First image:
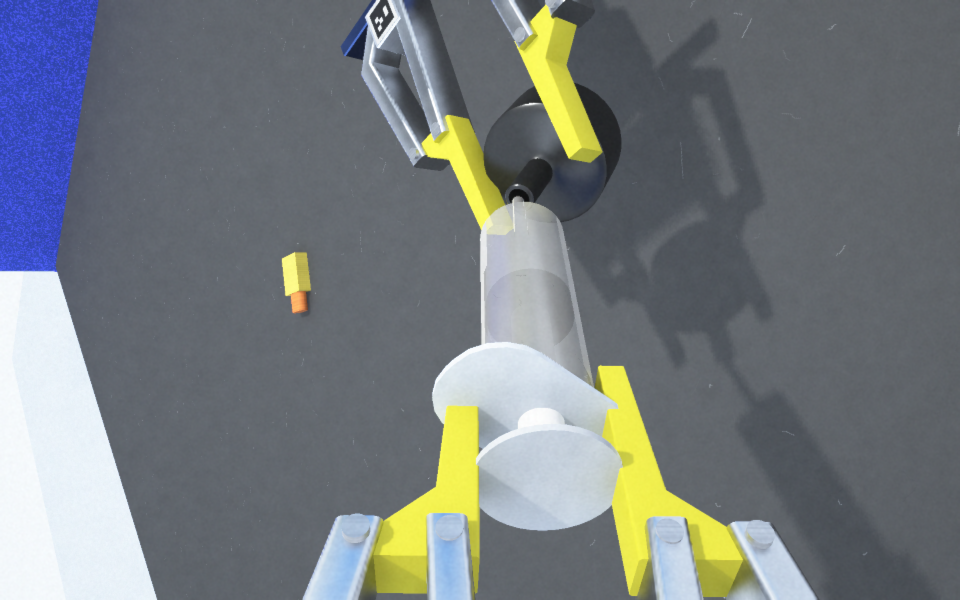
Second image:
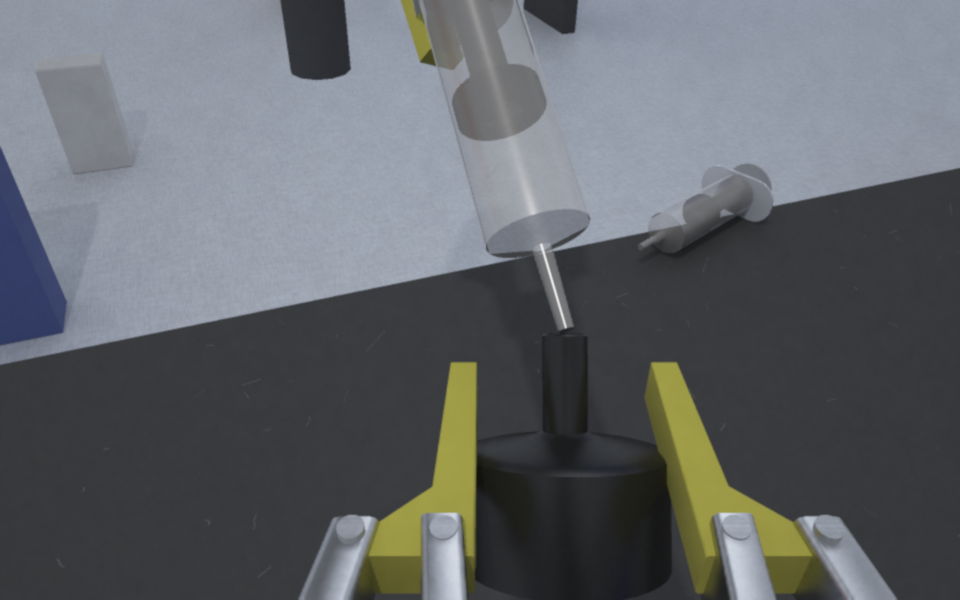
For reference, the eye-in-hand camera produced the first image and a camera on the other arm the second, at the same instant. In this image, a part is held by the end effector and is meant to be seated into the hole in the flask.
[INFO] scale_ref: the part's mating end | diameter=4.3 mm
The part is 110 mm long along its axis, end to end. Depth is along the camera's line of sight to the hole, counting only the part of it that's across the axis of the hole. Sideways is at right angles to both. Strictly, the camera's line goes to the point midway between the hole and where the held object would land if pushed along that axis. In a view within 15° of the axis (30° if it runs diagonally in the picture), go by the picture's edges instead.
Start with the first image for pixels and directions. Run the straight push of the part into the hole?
Not yet. Swing the part's back end 19 deg left and 12 deg away from the camera, pivoting on its leading end. Then guide it straight in.
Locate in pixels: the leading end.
[518, 201]
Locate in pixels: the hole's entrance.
[519, 198]
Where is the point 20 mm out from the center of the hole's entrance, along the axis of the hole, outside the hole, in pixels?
[496, 229]
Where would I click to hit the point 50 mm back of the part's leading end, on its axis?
[527, 294]
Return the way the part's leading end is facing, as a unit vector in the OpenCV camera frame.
[-0.01, -0.59, 0.80]
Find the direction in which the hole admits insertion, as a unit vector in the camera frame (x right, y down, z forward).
[0.36, -0.55, 0.75]
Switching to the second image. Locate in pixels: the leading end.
[566, 329]
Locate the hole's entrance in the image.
[564, 333]
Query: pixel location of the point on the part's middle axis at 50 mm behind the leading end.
[506, 129]
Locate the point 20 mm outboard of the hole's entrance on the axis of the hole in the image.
[564, 239]
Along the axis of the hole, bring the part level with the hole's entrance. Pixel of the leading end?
[566, 333]
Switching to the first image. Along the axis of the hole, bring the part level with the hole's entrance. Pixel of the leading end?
[518, 200]
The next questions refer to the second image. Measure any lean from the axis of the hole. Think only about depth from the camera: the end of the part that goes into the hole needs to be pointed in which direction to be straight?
Away from the camera
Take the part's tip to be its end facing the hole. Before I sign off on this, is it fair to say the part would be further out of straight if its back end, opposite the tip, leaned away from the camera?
Yes
